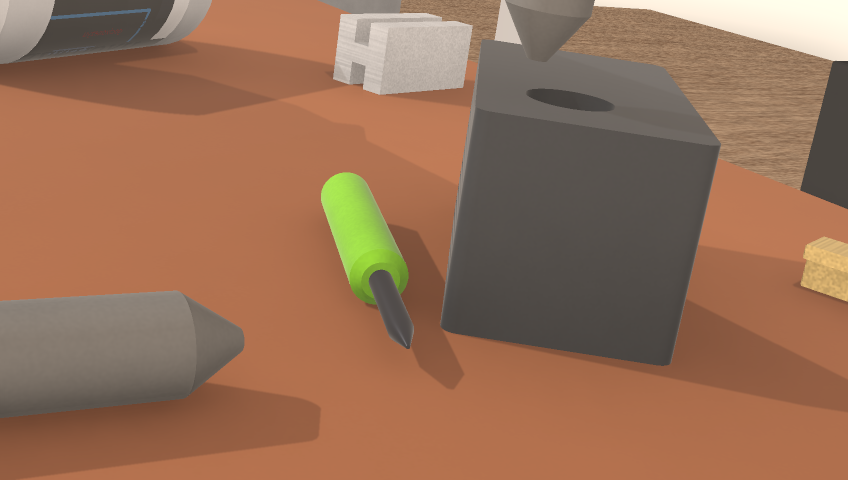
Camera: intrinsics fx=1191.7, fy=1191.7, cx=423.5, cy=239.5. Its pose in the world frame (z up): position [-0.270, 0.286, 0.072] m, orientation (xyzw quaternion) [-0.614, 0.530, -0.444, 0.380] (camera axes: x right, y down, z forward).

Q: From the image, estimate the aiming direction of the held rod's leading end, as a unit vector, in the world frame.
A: [0.01, 0.03, -1.00]
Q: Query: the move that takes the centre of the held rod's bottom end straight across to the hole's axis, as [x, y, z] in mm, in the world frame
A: [1.9, -7.9, 0.0]
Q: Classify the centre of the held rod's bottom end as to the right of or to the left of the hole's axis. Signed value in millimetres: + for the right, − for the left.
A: -8
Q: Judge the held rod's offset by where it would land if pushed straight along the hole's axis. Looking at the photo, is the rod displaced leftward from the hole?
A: Yes
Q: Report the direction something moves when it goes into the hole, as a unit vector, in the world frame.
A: [0.00, 0.00, -1.00]
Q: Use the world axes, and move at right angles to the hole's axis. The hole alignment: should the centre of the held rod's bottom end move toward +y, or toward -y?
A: -y
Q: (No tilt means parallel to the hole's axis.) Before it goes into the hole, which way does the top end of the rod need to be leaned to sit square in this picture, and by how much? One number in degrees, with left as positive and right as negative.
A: 2°
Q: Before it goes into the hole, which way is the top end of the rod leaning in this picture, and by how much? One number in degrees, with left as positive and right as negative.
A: -2°
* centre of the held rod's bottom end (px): (537, 59)
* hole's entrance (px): (570, 99)
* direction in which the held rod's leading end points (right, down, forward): [-0.18, 0.93, 0.32]
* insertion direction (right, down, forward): [-0.14, 0.94, 0.32]
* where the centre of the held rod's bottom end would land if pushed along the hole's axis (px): (530, 95)
